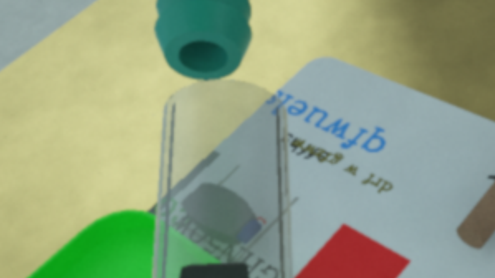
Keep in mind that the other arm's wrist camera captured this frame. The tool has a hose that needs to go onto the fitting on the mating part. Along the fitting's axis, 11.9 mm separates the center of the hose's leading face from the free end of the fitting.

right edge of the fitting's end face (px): x=241, y=59
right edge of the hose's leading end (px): x=286, y=118
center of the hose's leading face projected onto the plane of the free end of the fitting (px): x=226, y=54
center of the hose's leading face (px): x=226, y=115
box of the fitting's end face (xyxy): [163, 31, 241, 80]
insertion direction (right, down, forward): [-0.08, -0.88, 0.47]
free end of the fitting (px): x=203, y=57
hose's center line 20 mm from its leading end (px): x=224, y=233
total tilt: 0 degrees
